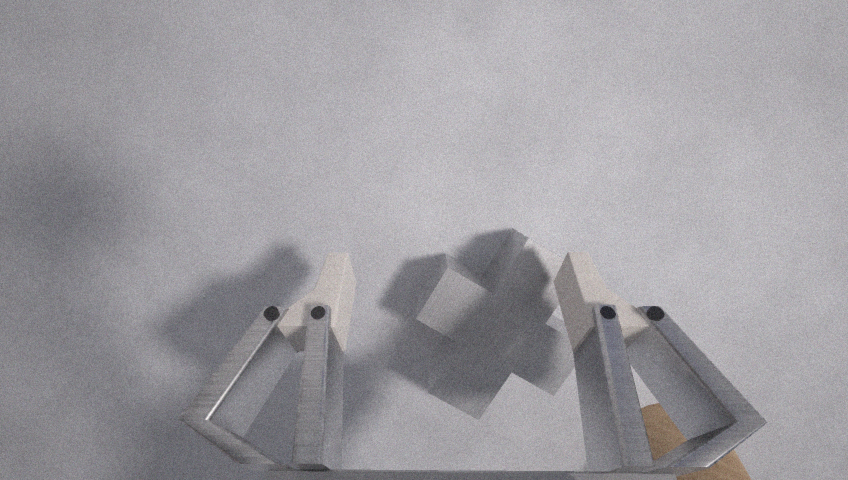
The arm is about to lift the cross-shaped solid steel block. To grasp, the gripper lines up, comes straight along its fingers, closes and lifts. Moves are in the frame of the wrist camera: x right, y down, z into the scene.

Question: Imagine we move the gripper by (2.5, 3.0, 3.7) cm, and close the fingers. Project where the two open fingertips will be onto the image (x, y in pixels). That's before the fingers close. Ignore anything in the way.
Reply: (417, 323) and (581, 323)

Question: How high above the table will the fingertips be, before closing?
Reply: 1.4 cm

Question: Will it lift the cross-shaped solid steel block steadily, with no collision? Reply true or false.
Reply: true

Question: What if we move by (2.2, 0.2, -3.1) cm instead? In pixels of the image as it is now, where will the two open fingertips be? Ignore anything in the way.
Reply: (402, 284) and (671, 283)
